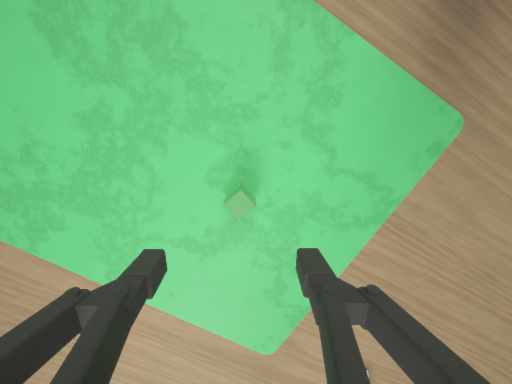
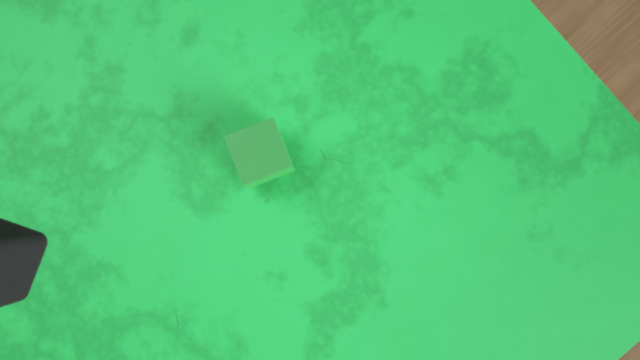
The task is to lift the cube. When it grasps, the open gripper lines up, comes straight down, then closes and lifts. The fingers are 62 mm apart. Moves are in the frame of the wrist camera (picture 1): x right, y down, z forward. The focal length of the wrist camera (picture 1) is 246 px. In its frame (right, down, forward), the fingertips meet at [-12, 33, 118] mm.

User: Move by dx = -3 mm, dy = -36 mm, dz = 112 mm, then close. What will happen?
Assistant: It slips out as the fingers close.

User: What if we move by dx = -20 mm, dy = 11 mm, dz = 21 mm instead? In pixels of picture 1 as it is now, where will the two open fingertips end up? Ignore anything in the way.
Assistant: [145, 269] and [255, 268]

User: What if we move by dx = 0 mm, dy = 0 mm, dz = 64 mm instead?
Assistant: [198, 236] and [281, 235]

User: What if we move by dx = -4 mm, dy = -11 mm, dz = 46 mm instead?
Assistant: [185, 224] and [278, 224]

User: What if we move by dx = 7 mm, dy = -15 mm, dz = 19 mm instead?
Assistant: [192, 223] and [303, 222]
